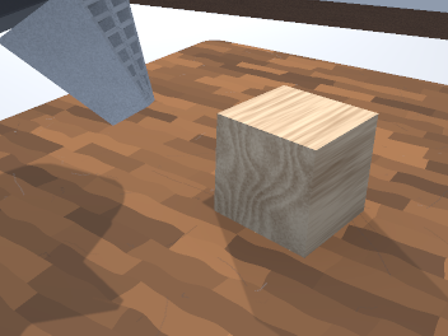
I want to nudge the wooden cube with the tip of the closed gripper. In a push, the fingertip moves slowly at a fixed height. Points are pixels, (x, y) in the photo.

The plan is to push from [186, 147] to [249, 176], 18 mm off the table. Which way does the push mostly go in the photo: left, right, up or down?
right

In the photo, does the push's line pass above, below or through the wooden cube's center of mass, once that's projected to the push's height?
Below it

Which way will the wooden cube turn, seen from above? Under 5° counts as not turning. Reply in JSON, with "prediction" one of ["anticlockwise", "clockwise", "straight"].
{"prediction": "anticlockwise"}
